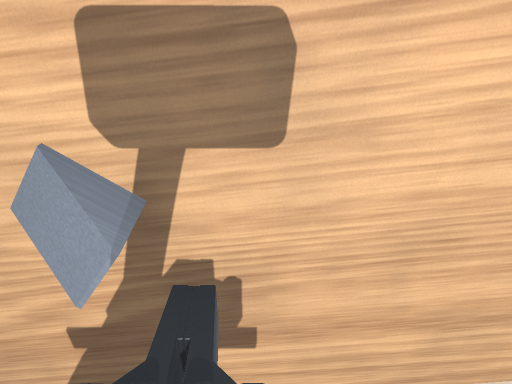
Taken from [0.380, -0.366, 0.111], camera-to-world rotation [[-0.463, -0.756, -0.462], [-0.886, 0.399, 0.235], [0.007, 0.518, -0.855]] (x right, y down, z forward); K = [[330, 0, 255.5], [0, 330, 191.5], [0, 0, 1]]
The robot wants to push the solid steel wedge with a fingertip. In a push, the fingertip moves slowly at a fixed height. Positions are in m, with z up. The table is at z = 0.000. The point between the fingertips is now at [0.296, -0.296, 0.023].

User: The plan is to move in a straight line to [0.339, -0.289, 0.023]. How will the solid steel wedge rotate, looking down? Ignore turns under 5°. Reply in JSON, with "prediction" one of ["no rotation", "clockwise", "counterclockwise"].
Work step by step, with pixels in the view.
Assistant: The push goes from [196, 306] to [109, 236].
In the view, it goes mostly left.
The center of mass is at [82, 225]. Projected to the push's height, it's at [67, 246].
The push's line passes above the center of mass.
Pushing left, above the center of mass, turns it counterclockwise.
Answer: {"prediction": "counterclockwise"}
